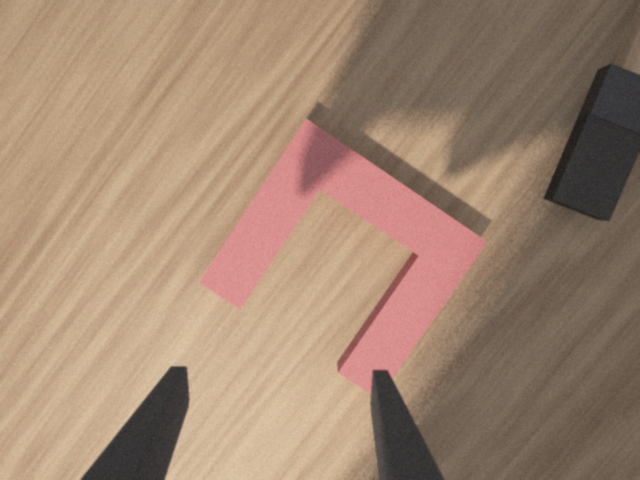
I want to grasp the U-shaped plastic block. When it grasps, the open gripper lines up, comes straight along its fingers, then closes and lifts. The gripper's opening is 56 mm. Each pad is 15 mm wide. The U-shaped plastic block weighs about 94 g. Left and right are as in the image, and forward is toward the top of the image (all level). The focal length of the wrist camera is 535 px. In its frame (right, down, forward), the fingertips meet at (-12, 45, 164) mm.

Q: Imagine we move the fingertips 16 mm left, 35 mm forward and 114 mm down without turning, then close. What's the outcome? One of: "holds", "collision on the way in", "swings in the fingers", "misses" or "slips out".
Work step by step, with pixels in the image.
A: Open fingertips: (209, 236) and (318, 238)
Their height above the table: 8 mm
Way in: clear.
The fingers overlap it by 11 mm from their tips.
Width at the pads: 38 mm
Once gripped, the pads press on it head-on.
Weight: about 94 g
Center of mass: (351, 246)
The pads can hold that.
Answer: holds

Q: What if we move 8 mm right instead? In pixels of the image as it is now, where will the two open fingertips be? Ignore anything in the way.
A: (213, 383) and (396, 386)

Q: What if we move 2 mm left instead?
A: (182, 383) and (365, 386)
